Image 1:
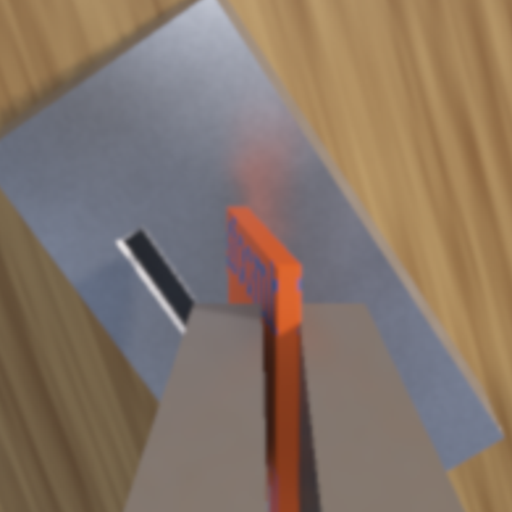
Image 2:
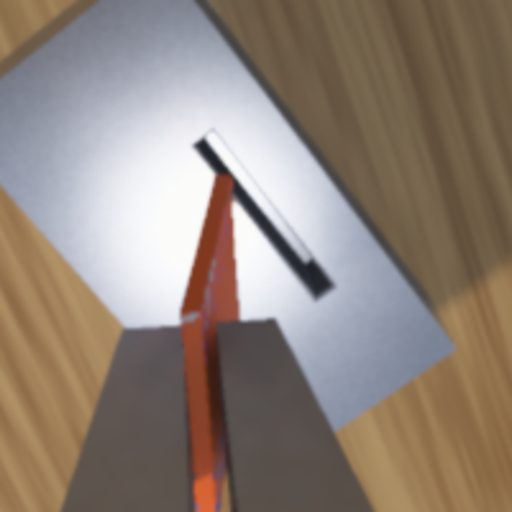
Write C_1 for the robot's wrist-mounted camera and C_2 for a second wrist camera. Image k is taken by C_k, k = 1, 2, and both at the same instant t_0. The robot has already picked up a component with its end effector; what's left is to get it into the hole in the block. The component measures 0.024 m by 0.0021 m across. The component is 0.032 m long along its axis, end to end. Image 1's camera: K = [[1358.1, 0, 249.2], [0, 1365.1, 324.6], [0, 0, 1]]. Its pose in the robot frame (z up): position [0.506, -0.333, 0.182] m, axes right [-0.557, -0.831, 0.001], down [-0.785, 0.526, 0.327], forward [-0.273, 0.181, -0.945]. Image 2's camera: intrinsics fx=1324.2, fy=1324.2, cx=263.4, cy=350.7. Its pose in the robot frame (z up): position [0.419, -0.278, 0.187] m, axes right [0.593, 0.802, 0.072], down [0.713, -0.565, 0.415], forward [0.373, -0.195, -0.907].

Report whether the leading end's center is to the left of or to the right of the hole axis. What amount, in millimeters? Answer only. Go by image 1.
4.7 mm right
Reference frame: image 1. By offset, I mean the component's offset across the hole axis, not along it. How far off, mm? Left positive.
-4.7 mm
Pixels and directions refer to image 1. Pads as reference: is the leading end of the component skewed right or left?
Left
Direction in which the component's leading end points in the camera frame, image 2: [0.07, -0.50, 0.86]
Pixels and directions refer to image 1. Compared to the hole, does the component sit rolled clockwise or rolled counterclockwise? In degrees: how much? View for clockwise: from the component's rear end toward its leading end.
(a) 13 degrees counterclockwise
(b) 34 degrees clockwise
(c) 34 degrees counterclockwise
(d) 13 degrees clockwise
b
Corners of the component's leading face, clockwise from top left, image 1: (226, 206), (246, 206), (248, 423), (229, 424)
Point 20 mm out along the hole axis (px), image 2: (279, 278)
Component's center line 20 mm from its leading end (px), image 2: (212, 357)
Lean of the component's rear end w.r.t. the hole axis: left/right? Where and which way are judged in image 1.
Right
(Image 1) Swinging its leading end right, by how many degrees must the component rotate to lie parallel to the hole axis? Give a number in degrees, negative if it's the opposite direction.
+8
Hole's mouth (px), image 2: (265, 218)
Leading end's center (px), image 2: (229, 270)
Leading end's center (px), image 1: (237, 317)
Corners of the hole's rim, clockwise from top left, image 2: (194, 146), (213, 131), (333, 286), (315, 299)
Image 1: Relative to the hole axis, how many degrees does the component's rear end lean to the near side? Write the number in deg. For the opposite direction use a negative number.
+6
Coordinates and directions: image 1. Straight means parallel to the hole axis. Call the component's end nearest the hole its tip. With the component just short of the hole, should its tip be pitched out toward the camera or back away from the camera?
Out toward the camera
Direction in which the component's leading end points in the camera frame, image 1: [-0.14, -0.24, 0.96]
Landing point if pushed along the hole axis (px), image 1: (238, 294)
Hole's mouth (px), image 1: (194, 323)
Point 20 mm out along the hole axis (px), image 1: (187, 388)
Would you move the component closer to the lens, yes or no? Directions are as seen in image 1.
No
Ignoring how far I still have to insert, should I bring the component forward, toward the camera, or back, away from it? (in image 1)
I should bring it back.
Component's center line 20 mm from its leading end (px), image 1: (266, 366)
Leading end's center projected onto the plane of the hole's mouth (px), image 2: (226, 247)
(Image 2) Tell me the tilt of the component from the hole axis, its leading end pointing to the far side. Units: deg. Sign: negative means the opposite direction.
-4
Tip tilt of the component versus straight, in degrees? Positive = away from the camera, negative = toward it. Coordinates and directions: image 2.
-4°
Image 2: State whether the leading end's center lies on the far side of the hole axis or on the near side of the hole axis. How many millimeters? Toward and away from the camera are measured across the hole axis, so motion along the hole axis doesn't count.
2.8 mm to the far side
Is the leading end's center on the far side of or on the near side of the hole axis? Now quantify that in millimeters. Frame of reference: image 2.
2.8 mm to the far side
